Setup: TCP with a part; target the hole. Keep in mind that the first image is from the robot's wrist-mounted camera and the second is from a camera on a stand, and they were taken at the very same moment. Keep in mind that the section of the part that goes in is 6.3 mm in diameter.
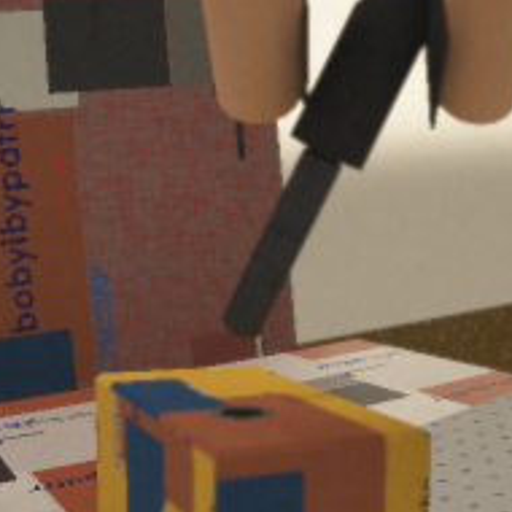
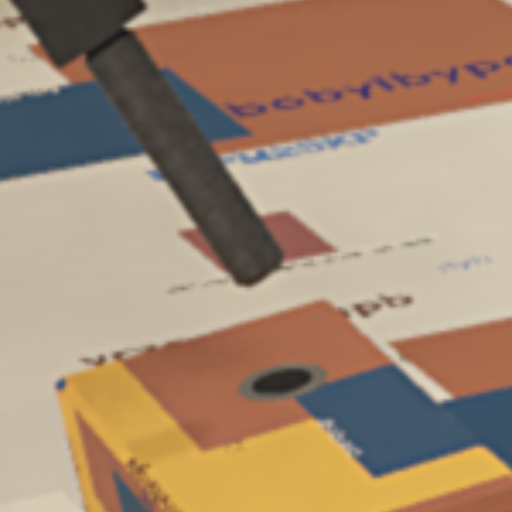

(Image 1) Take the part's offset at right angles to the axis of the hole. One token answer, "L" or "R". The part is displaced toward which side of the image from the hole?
L
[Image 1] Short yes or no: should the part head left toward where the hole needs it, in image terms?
No
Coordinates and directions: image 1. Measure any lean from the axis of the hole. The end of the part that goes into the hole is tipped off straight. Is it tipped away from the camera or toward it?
away
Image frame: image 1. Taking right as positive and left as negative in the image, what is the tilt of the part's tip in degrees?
-24°
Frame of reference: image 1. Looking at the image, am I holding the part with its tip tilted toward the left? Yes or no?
Yes
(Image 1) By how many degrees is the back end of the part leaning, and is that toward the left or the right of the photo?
24°, toward the right.
